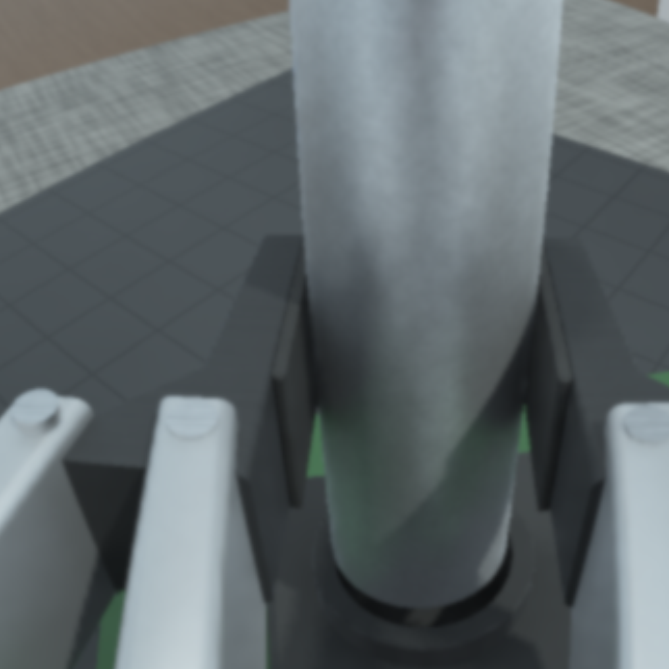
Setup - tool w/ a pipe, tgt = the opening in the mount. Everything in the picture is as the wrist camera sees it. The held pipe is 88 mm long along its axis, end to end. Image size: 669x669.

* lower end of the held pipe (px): (418, 536)
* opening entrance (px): (423, 551)
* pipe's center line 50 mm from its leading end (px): (422, 258)
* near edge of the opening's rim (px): (423, 627)
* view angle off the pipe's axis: 38°
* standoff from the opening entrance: 3.9 mm
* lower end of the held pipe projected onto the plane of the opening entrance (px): (418, 550)
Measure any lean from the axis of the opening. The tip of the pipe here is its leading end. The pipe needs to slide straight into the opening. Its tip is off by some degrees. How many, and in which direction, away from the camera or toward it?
3 degrees, toward the camera.
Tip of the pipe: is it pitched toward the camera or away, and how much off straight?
Toward, 3°
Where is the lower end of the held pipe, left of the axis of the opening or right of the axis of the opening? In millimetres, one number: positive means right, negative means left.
-0.7
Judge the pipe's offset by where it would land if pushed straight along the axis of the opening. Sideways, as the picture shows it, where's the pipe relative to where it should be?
Too far left
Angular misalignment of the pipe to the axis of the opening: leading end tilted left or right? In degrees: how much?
0°
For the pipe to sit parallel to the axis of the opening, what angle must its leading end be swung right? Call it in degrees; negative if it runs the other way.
0
